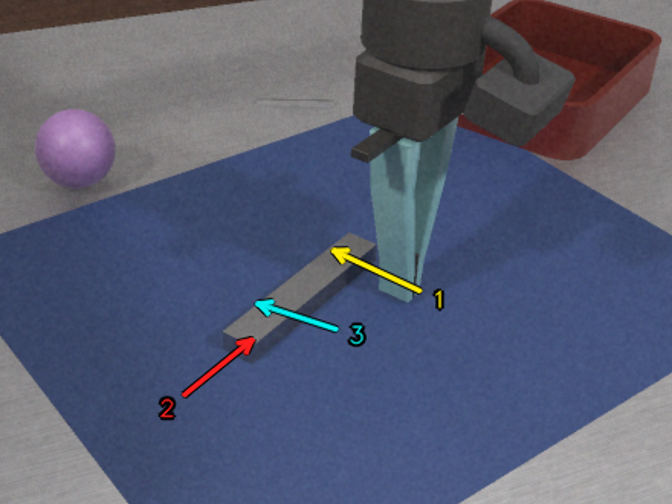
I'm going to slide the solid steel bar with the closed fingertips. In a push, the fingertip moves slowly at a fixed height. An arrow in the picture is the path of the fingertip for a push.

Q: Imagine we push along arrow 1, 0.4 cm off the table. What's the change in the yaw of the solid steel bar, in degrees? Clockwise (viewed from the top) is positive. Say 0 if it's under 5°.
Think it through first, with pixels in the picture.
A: The push goes from [419, 290] to [334, 250].
In the picture, it goes mostly left.
The center of mass is at [303, 294].
The push's line passes above the center of mass.
Pushing left, above the center of mass, turns it counterclockwise.
Answer: -25
